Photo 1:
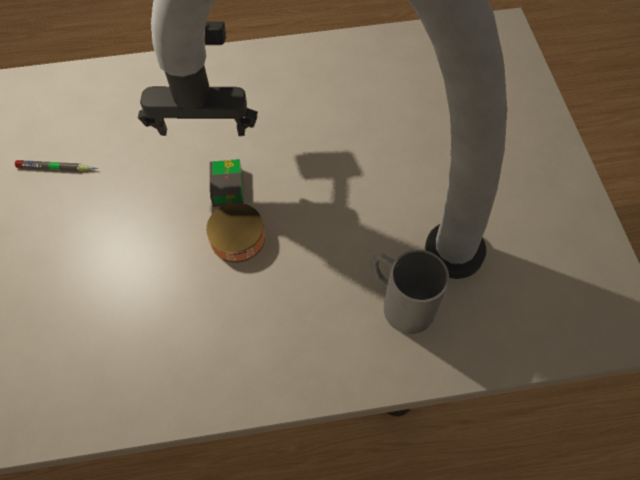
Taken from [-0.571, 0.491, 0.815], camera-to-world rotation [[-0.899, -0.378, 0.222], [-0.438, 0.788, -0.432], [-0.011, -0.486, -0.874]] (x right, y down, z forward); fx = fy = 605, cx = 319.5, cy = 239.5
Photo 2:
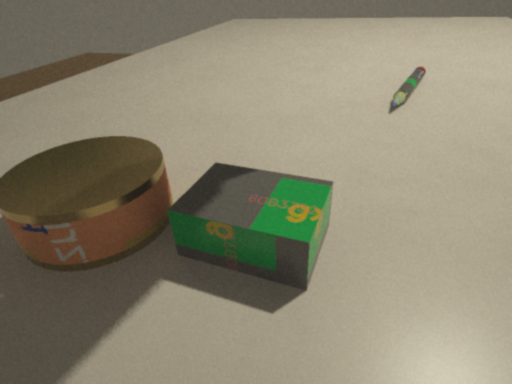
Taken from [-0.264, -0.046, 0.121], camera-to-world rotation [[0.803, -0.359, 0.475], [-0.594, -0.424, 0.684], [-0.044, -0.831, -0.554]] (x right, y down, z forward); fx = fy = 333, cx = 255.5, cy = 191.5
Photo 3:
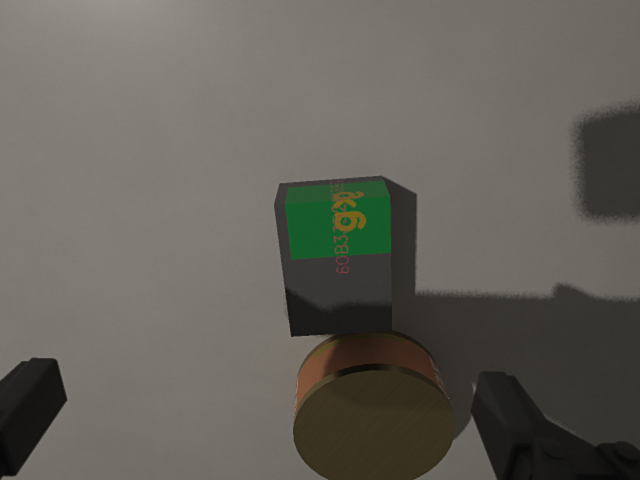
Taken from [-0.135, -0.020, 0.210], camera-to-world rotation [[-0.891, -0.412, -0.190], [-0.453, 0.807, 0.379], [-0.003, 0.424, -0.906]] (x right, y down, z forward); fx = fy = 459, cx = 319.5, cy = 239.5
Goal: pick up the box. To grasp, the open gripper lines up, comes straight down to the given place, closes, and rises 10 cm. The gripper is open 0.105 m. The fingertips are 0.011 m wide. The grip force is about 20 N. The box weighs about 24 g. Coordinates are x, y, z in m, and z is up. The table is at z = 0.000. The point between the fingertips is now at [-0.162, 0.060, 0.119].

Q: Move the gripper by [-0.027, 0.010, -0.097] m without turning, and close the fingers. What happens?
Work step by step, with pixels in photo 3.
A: Open fingertips: [222, 269] and [446, 276]
Their height above the table: 0.022 m
Way in: clear.
The fingers overlap it by 0.007 m from their tips.
Width at the pads: 0.049 m
Once gripped, the pads press on it about 5° from head-on.
Weight: about 24 g
Center of mass: [335, 257], 0.005 m horizontally from the middle of where it's gripped
The pads can hold that.
Answer: It's held firmly, and lifts cleanly.

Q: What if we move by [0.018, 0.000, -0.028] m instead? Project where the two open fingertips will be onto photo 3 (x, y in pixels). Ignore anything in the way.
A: [51, 292] and [397, 303]
